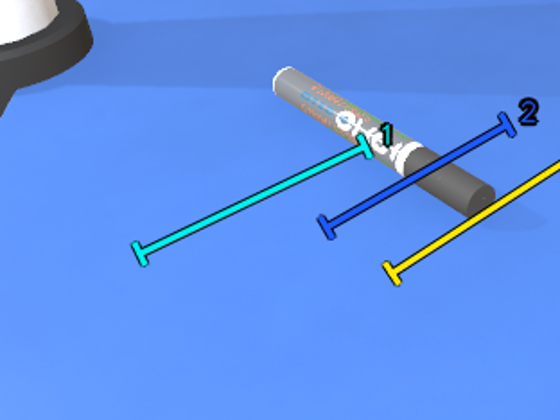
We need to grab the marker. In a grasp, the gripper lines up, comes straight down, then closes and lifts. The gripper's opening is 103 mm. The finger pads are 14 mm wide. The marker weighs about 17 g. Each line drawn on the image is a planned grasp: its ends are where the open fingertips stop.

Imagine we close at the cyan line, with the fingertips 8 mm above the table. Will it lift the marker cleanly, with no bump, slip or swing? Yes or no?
No
